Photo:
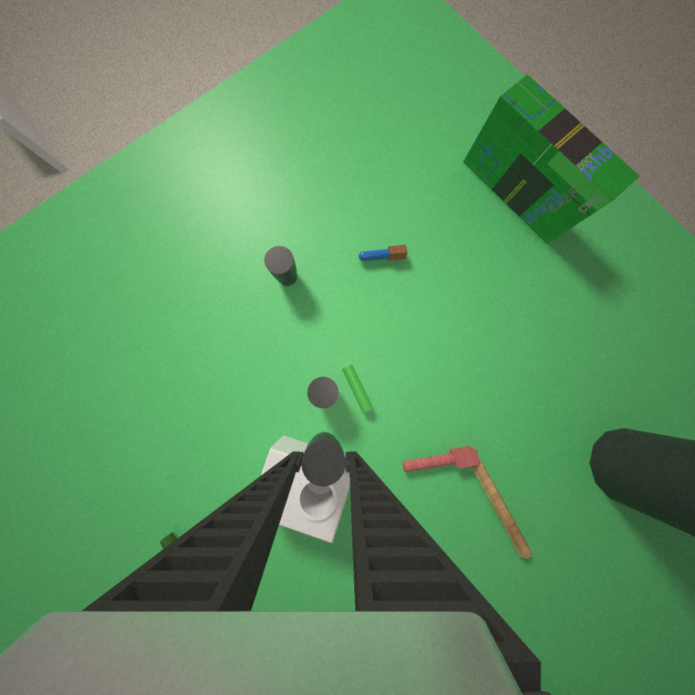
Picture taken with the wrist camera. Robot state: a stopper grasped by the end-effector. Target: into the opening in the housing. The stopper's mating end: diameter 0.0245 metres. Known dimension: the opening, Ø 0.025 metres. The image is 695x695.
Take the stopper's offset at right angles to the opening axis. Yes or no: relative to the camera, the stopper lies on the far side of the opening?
No

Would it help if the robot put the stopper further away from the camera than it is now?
Yes

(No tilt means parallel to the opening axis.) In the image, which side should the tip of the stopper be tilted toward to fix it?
Right
